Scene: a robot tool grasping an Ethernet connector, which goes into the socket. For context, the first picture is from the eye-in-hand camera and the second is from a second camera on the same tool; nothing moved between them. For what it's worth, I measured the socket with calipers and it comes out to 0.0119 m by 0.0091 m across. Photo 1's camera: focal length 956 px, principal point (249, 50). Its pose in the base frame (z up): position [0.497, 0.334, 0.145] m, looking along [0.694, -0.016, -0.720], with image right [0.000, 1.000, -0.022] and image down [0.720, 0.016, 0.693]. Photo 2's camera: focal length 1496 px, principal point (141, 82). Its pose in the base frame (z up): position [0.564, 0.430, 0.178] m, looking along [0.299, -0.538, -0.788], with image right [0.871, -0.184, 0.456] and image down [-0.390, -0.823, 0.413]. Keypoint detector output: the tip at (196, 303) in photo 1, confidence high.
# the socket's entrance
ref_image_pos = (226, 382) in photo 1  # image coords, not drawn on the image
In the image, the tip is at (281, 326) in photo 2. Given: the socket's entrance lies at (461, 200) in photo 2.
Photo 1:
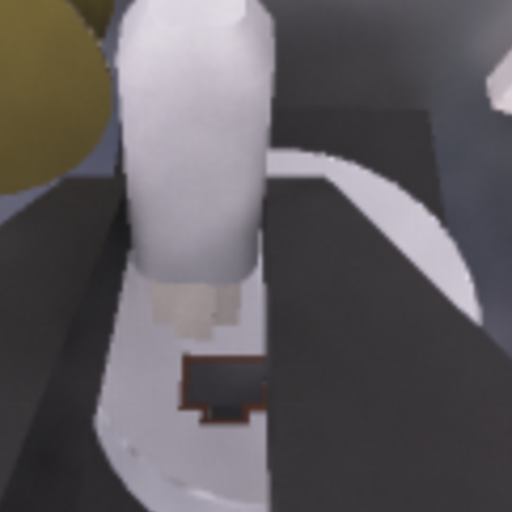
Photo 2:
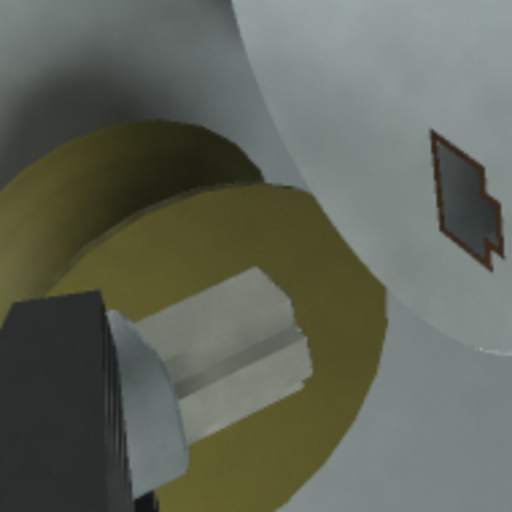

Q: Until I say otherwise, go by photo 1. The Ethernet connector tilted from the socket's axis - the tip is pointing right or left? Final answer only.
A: Left
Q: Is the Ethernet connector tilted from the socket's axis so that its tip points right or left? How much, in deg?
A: Left, 2 deg
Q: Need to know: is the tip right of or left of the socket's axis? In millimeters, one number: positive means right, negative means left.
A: -3.7
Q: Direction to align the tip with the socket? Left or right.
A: Right
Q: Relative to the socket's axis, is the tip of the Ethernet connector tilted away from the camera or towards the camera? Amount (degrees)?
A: 0 deg
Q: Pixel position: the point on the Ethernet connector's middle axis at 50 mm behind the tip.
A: (196, 36)
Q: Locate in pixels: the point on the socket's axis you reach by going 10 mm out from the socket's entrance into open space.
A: (225, 349)
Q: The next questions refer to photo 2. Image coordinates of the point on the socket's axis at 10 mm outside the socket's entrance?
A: (383, 240)
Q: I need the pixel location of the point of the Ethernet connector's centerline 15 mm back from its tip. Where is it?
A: (152, 389)
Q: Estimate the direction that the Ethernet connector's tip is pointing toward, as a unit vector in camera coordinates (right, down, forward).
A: [0.88, -0.36, 0.32]
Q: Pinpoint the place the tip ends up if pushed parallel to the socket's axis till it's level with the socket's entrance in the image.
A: (466, 229)
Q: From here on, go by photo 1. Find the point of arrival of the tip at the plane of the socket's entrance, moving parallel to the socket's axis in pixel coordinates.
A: (202, 385)
